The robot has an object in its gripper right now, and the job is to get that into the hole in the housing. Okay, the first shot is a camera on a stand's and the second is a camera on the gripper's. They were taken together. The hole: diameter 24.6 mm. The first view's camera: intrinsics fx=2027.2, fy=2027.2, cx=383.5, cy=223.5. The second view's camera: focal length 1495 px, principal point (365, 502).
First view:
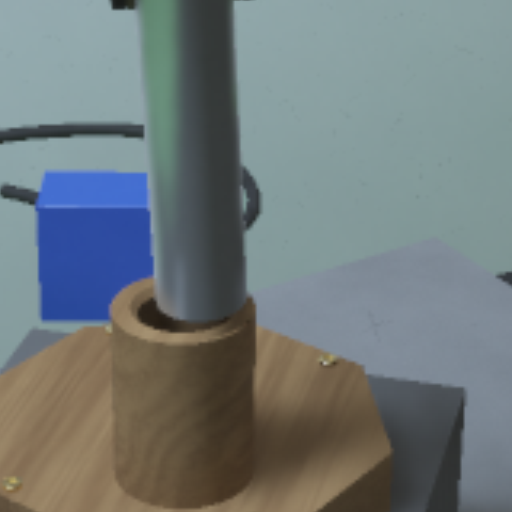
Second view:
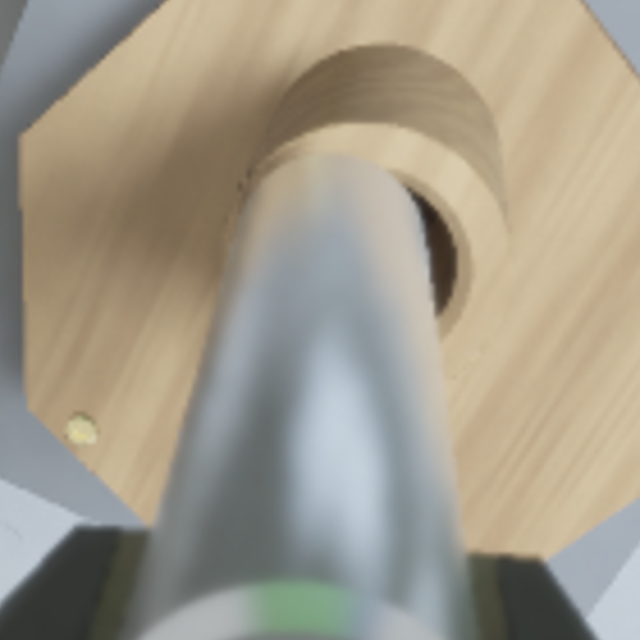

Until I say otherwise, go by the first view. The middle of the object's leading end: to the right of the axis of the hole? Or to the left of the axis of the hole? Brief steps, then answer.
Tip at (202, 303), hole at (183, 306)
Gap along the axis ≈ 2.9 mm
Pushed straight in, it lands at (202, 313)
Its miss has a component of 18.9 px right
Scale that way ≈ 3.73 px/mm
Offset = 18.9 / 3.73 = 5.1 mm
Answer: right
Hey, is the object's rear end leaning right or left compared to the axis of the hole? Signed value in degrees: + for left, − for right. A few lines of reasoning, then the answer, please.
Tip at (202, 303)
50 mm back along its center line: (192, 137)
If it were straight, that would be at (201, 133)
The difference has a component of 9.2 px left
At about 3.92 px/mm, that's 9.2 / 3.92 = 2.3 mm
Its rear end leans asin(2.3 / 50) = 3° that way, so its tip points right
Answer: 3
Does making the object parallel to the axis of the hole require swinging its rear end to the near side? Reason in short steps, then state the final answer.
If it were straight, the object would be seen about 61° from end-on
It's seen about 58° from end-on
Its rear end leans 61 - 58 = 3° to the near side, so its tip points to the far side
Answer: no
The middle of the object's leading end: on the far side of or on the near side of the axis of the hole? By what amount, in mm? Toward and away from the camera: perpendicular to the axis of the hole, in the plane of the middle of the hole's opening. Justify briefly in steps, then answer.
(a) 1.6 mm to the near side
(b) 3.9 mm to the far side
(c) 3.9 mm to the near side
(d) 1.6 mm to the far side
The first view: tip at (202, 303), hole at (183, 306)
The second view: tip at (330, 243), hole at (365, 270)
Let g be the gap along the axis, d the offset away from the first view's camera, and s the offset to the right in the first view
s ≈ 5.1 mm
In the first view it looks 0.7 mm out along the axis: 0.87 g + 0.49 d = 0.7
In the second view it looks -2.8 mm out along the axis: 0.33 g + 0.94 d - 0.03 s = -2.8
Solving: g = 3.0 mm, d = -3.9 mm
Answer: c
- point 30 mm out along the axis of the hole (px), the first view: (182, 206)
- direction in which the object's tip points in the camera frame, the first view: [0.01, 0.87, 0.49]
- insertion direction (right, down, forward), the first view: [-0.04, 0.89, 0.45]
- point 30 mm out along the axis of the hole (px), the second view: (351, 356)
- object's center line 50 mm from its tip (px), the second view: (320, 382)
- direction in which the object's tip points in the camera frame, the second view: [0.00, -0.44, 0.90]
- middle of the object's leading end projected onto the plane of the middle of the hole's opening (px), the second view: (332, 236)
